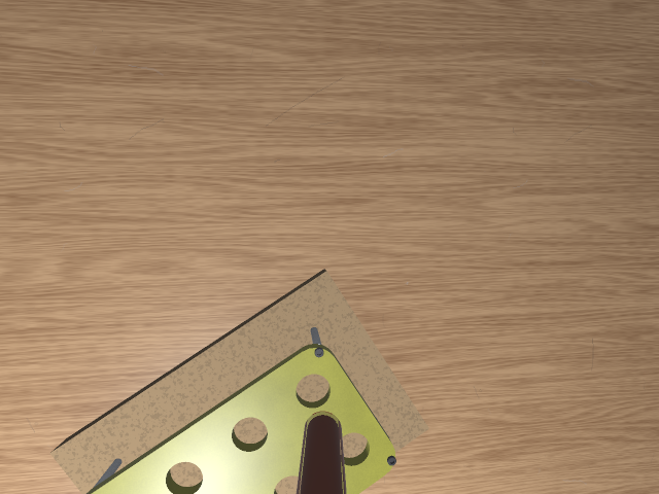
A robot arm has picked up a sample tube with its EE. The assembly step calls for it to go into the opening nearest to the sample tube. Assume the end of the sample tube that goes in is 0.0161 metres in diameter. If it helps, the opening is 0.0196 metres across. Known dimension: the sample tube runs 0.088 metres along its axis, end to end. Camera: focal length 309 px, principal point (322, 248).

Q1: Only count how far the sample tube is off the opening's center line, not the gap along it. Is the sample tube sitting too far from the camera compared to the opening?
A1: No
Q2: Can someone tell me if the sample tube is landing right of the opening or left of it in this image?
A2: It's landing right of it.
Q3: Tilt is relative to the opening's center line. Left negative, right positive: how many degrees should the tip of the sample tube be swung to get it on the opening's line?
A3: -6.3°
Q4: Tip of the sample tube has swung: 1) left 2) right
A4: 2
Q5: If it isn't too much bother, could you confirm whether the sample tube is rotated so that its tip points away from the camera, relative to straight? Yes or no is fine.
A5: Yes
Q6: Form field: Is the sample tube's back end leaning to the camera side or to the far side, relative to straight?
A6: The back end leans 2.6° to the camera side.
